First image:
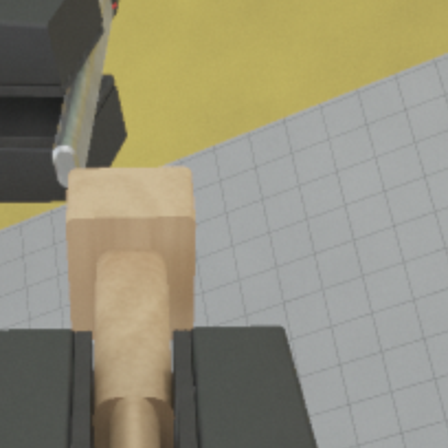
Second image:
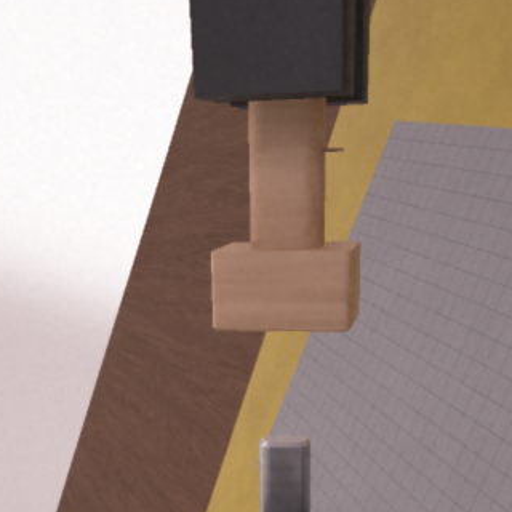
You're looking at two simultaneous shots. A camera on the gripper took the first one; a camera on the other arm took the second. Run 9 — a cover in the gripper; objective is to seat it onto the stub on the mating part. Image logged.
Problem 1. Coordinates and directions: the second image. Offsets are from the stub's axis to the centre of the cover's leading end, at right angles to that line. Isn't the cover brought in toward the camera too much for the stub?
No
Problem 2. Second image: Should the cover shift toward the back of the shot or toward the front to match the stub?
Toward the front
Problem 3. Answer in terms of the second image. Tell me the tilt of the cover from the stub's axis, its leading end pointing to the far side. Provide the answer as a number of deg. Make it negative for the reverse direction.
-5
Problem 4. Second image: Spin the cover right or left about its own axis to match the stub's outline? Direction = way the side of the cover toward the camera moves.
Right
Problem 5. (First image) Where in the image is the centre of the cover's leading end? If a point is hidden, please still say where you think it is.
(130, 228)
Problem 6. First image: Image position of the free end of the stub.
(67, 169)
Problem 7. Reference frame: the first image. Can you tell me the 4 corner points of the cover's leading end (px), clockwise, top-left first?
(67, 167), (191, 164), (189, 285), (74, 286)
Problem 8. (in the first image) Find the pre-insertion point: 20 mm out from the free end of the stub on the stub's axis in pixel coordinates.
(45, 277)
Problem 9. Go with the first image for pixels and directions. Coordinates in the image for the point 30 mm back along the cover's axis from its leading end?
(133, 424)
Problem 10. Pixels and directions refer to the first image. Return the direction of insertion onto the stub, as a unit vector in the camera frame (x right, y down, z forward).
[0.11, -0.63, 0.77]
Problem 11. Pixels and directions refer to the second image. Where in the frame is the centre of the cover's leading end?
(288, 322)
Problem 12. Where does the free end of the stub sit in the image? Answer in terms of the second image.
(284, 439)
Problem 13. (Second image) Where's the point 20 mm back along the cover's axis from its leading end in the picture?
(287, 151)
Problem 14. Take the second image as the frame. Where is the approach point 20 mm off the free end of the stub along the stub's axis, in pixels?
(283, 272)
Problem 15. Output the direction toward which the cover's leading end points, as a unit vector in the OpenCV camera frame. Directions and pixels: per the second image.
[0.03, 0.95, 0.31]
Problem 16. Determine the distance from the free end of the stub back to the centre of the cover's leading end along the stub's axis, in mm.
12 mm
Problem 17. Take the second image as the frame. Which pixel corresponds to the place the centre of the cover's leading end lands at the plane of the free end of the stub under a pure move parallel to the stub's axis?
(288, 414)
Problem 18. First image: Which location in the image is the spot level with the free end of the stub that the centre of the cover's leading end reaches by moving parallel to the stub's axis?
(138, 165)
